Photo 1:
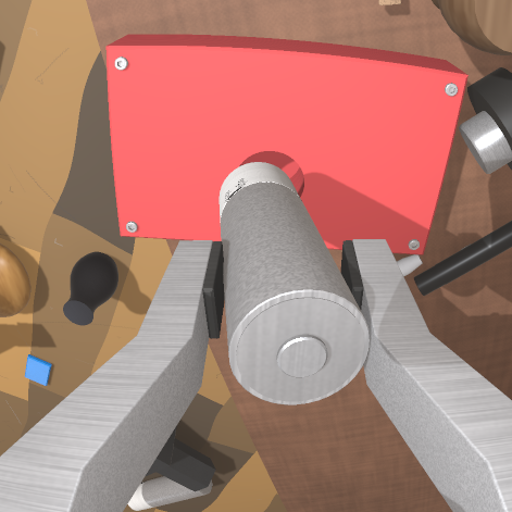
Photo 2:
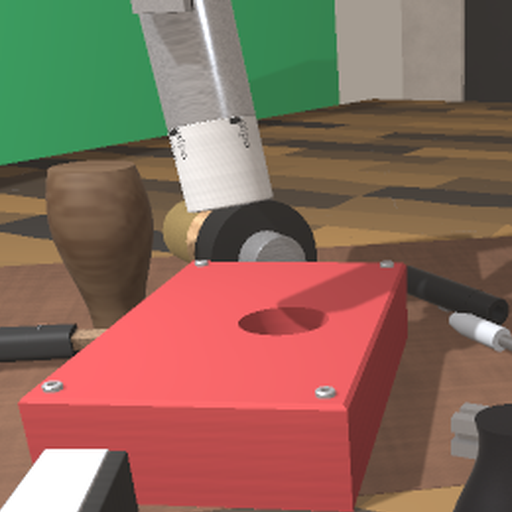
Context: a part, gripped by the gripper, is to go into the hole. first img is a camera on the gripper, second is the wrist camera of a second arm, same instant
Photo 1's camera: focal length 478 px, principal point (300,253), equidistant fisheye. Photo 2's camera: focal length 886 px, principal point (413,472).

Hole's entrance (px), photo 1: (269,183)
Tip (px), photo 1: (257,198)
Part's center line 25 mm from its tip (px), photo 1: (267,233)
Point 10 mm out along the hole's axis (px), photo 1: (268,196)
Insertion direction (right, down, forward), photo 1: [-0.03, -0.56, 0.82]
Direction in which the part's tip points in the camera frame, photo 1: [-0.17, -0.42, 0.89]
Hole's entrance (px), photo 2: (283,320)
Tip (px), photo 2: (231,206)
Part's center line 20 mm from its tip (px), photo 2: (211,119)
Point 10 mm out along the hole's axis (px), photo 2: (280,283)
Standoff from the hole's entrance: 30.0 mm
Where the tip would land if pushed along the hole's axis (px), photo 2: (244,324)
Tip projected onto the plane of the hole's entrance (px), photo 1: (261,156)
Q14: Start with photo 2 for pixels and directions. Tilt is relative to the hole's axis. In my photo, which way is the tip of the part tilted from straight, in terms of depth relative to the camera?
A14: Toward the camera
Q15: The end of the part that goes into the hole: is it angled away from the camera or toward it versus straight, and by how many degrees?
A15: Toward the camera, 9°
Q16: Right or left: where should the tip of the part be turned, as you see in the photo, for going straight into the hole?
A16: left
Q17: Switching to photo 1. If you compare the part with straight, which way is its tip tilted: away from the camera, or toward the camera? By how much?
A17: Away from the camera, 10 degrees
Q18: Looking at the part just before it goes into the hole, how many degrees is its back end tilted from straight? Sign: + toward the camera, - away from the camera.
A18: +10°
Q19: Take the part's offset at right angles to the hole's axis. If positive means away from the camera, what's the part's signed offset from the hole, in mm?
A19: -9.7 mm
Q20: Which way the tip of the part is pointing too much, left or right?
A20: It points too much to the left.
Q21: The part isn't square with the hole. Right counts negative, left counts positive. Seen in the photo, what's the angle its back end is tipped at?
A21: -7°
